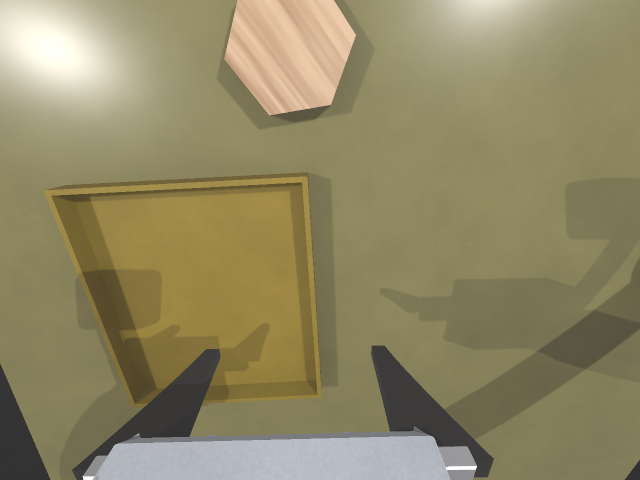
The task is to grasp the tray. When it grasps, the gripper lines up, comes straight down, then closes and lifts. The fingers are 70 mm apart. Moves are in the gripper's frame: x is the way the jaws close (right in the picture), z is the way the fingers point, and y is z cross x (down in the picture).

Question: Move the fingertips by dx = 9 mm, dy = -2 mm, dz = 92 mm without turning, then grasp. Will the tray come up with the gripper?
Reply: No
